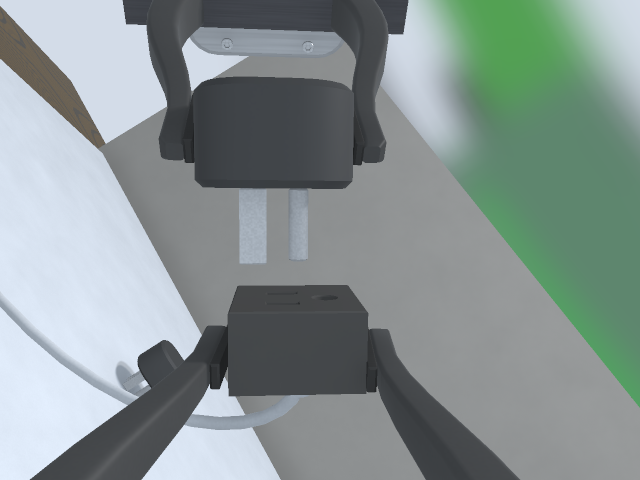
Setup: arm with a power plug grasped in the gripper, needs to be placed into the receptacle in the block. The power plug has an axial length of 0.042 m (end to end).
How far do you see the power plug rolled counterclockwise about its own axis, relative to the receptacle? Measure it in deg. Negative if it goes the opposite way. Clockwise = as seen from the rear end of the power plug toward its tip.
1.4

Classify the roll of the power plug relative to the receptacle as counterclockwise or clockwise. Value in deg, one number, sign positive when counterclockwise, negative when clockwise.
1.4

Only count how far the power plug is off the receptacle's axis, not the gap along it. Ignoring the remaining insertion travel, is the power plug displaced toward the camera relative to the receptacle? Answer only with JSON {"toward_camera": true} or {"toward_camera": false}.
{"toward_camera": true}

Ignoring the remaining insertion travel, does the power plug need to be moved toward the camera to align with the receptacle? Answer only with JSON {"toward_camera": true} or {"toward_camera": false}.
{"toward_camera": false}

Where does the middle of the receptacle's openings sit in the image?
x=301, y=297

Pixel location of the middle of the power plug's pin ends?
x=274, y=260

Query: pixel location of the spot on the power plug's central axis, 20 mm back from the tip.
x=274, y=178

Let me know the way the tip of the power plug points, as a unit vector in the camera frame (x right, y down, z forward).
[-0.01, 0.99, 0.11]

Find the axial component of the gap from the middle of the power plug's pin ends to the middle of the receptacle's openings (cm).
1.02

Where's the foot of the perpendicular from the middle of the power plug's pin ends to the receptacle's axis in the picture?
x=302, y=258

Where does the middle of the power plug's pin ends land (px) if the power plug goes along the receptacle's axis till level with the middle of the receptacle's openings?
x=274, y=301
